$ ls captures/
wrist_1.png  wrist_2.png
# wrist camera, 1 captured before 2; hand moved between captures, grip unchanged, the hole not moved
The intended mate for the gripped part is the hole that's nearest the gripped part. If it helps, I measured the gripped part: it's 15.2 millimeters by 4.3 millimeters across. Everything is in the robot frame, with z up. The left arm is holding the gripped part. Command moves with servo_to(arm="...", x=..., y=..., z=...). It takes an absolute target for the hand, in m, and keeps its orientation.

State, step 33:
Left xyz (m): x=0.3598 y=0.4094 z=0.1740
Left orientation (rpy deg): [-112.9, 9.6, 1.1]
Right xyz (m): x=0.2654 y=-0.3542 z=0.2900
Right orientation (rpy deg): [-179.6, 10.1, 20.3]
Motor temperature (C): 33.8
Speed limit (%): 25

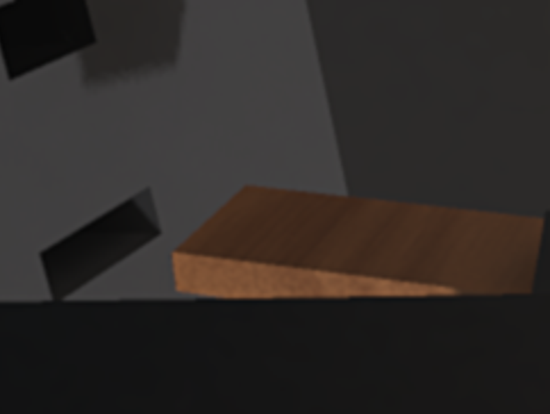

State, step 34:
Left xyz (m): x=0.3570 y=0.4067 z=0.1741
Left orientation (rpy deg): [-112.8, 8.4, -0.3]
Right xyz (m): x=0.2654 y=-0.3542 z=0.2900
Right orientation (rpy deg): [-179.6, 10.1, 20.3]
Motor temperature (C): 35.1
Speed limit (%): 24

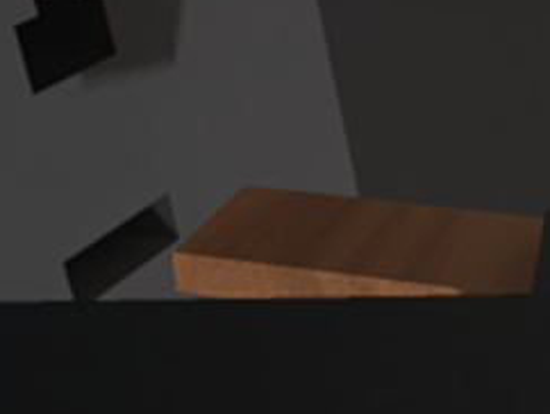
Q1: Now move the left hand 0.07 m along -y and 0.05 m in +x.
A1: servo_to(arm="left", x=0.4070, y=0.3367, z=0.1741)
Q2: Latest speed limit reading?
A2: 24%
